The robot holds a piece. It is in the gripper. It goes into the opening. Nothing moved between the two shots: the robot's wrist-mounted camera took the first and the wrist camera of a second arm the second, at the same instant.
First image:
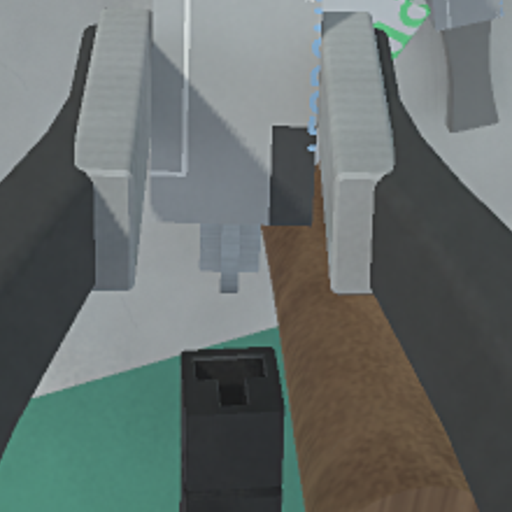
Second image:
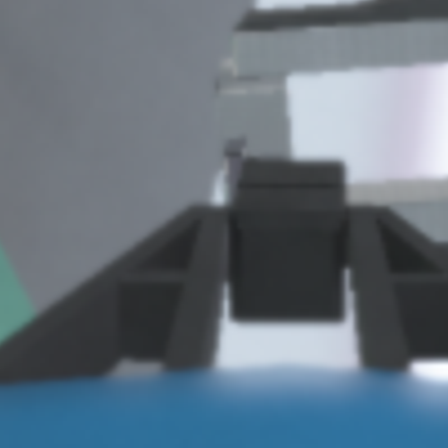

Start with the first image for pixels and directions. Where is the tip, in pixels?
(229,276)

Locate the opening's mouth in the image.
(231,380)

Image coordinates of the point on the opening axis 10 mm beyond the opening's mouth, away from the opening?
(232,315)

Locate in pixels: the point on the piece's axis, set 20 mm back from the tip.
(233,139)

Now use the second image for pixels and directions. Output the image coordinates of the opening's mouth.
(293,208)

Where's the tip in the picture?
(255,182)

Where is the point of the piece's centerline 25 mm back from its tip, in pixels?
(257,142)

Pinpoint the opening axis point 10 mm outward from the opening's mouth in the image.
(295,187)

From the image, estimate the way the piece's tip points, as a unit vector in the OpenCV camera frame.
[0.06, 0.18, -0.98]

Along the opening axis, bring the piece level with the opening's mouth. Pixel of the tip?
(250,208)

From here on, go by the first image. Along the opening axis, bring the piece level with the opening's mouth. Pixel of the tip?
(228,353)

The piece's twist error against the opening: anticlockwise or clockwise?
The twist error is clockwise.

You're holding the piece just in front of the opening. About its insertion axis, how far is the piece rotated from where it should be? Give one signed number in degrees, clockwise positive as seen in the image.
+5.3°

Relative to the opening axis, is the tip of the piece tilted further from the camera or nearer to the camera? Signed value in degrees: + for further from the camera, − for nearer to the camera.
-2.6

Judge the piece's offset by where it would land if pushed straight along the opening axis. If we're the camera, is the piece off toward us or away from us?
away from us

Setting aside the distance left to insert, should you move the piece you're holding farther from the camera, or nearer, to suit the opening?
Nearer
